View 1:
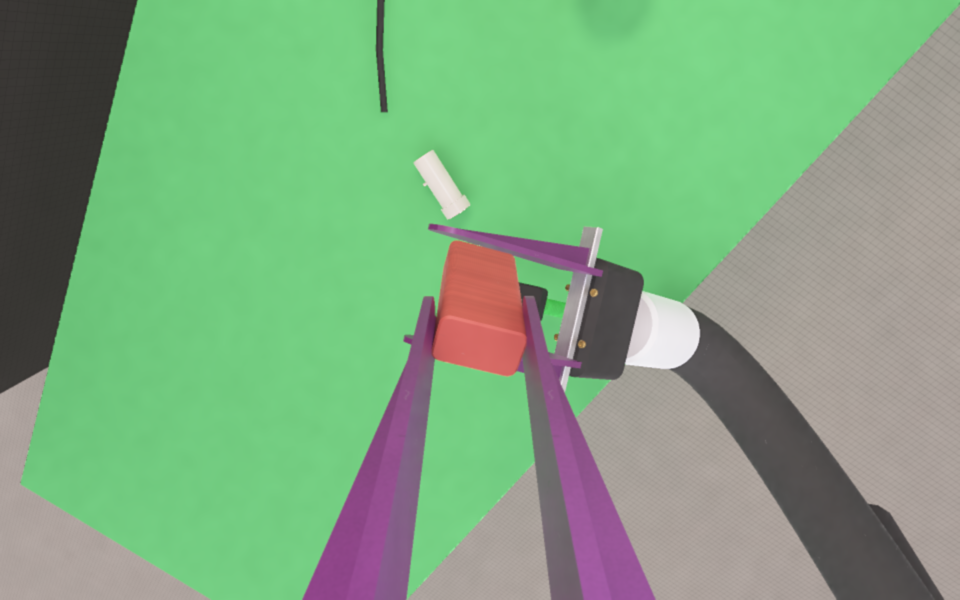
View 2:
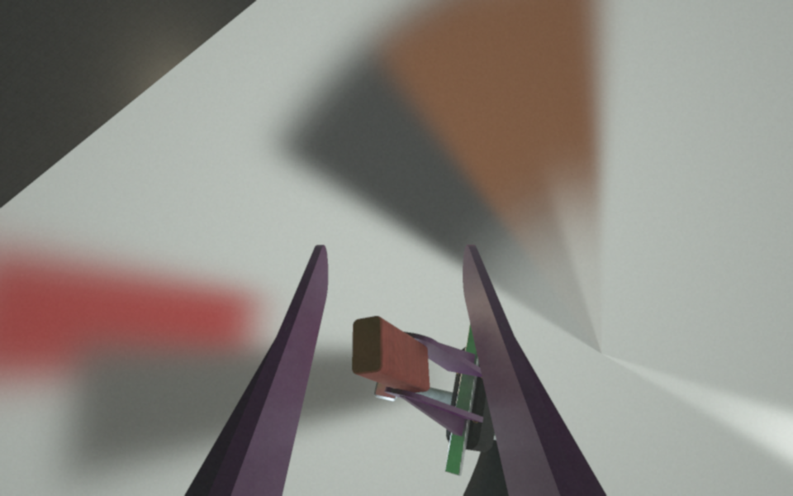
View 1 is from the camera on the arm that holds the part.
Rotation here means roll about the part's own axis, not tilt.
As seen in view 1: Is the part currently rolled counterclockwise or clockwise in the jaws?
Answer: clockwise

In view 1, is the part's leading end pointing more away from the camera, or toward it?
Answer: away
